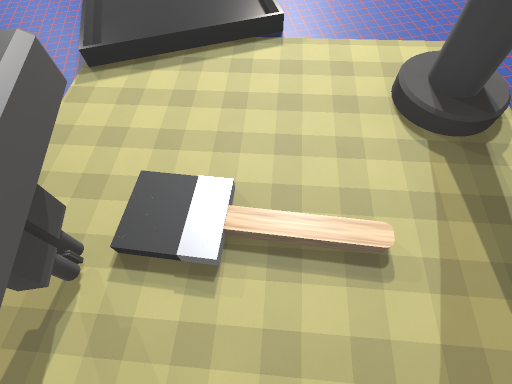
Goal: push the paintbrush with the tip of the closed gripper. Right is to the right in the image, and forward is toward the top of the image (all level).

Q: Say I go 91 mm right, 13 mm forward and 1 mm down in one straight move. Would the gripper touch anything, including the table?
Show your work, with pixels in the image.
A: Path of the gripper's tip: (74, 261) to (217, 242)
Height above the table: 8 mm to 8 mm
After 18 mm, a finger hits the paintbrush at (109, 246).
Answer: Yes
